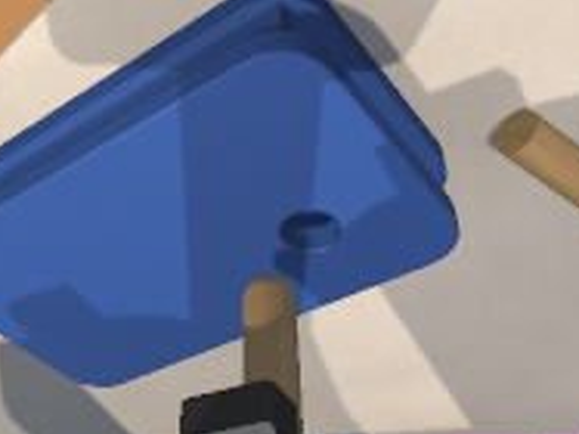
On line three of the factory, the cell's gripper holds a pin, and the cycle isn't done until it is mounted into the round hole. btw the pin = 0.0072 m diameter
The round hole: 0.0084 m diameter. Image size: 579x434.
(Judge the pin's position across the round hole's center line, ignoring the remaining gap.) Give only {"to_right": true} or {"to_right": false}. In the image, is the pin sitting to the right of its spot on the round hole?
{"to_right": false}
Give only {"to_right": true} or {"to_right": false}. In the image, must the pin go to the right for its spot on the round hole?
{"to_right": true}
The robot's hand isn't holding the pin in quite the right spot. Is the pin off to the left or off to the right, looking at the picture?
It's off to the left.
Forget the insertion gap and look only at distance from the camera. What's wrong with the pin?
Too far from the camera.
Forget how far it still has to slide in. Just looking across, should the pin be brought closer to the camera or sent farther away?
closer
